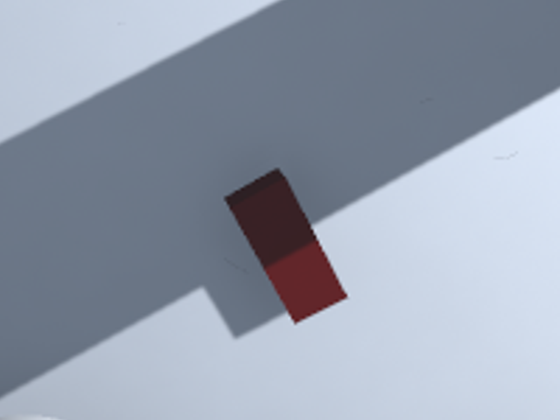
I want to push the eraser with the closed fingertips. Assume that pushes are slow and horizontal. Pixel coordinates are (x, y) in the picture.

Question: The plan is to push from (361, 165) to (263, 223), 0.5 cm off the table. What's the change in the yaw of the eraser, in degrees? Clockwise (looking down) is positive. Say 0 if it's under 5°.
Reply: -34

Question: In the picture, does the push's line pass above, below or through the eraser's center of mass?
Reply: Above it

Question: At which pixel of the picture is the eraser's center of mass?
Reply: (286, 248)
